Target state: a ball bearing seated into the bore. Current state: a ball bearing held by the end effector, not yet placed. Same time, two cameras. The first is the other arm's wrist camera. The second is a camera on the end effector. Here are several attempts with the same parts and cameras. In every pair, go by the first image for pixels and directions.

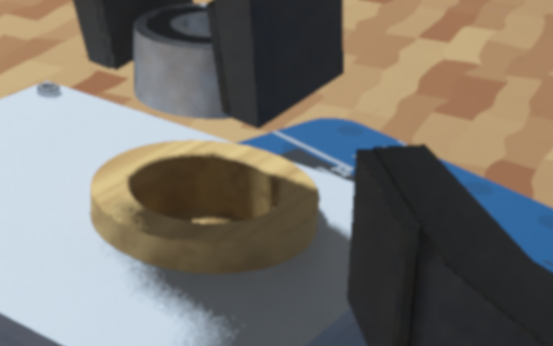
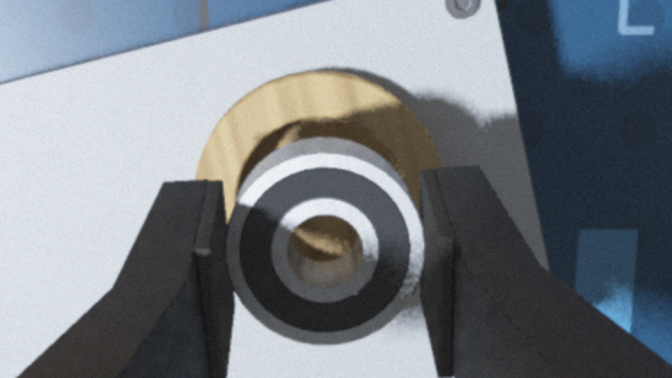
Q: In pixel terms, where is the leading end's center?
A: (209, 91)

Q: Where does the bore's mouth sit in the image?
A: (204, 185)

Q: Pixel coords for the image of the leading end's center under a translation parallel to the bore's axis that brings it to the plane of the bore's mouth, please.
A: (203, 185)

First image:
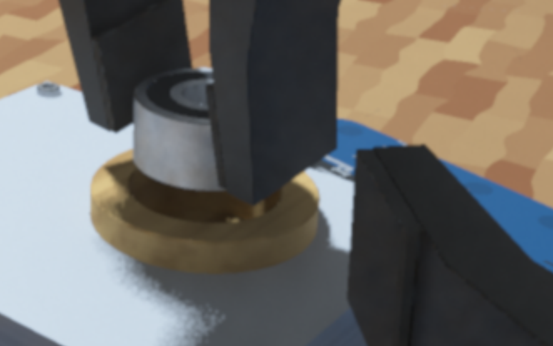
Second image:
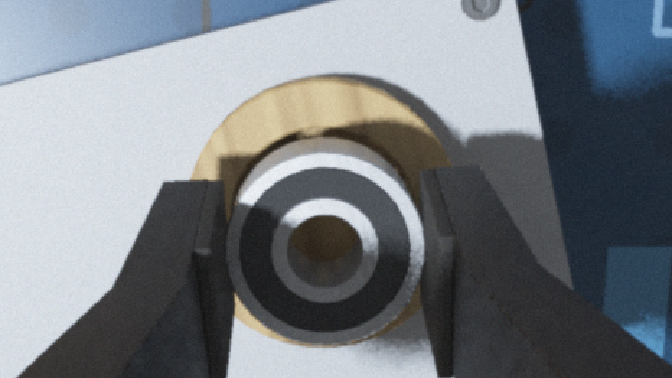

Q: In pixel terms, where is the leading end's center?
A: (206, 156)

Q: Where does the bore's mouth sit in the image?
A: (204, 185)

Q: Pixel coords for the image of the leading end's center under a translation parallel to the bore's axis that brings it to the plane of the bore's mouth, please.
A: (204, 185)

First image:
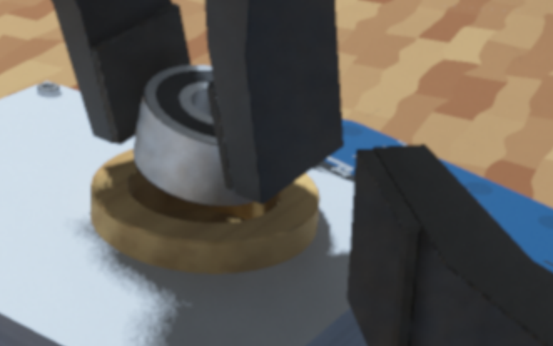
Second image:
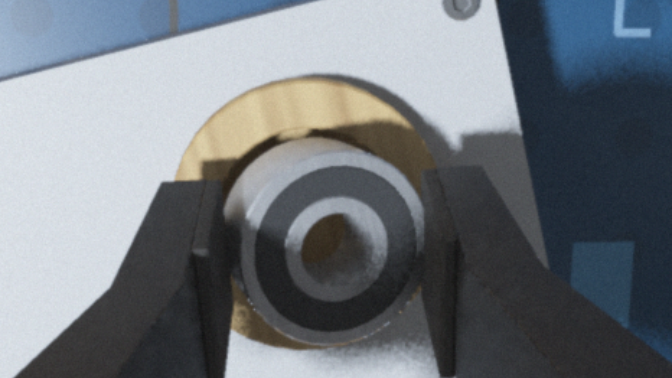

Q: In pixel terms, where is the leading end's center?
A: (205, 160)

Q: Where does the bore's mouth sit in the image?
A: (204, 185)

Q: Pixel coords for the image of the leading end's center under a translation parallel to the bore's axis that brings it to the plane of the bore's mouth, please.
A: (204, 186)

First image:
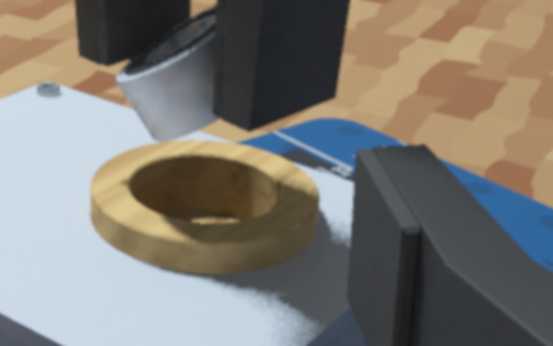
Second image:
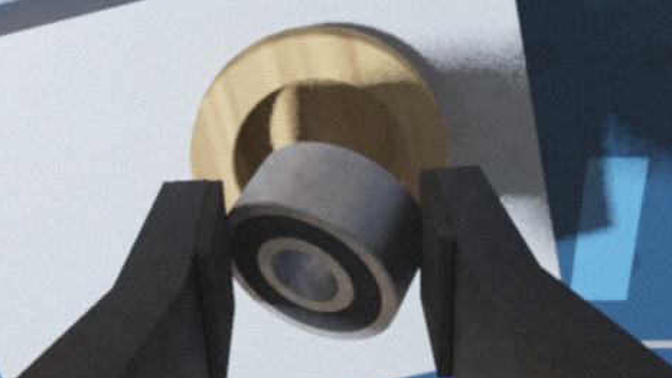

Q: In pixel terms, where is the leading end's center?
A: (217, 97)

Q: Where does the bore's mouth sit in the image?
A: (204, 185)

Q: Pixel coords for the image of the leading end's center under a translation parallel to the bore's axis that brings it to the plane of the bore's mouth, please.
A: (211, 192)
